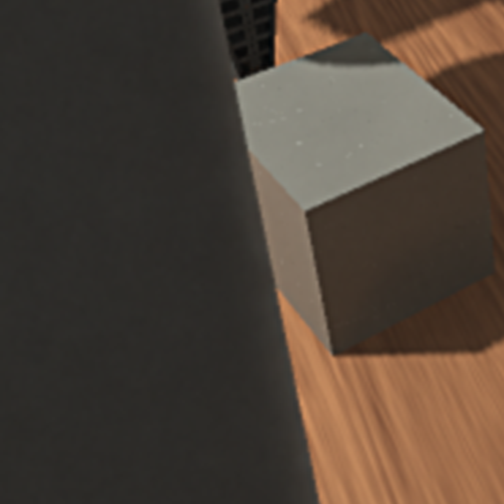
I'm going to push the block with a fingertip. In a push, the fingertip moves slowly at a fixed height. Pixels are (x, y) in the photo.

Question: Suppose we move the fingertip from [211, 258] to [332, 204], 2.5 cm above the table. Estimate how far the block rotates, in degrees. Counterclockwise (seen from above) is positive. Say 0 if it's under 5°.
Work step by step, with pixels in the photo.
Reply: In the photo, it goes mostly right.
The center of mass is at [350, 185]. Projected to the push's height, it's at [351, 194].
The push's line passes through the center of mass.
Pushing right, through the center of mass, slides it with almost no turn.
Answer: 0
